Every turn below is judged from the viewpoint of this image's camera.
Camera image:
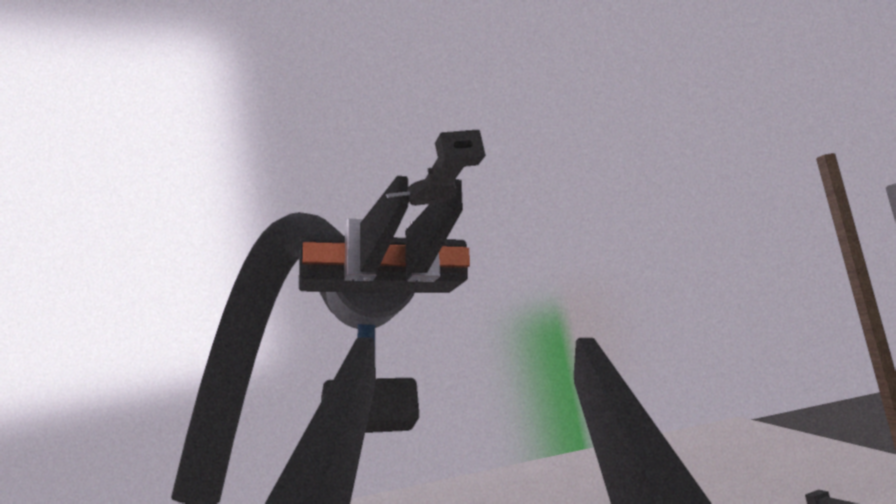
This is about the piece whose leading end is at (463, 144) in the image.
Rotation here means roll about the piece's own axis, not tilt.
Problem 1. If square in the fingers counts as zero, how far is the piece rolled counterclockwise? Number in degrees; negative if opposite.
10
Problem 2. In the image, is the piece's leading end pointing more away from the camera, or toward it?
toward
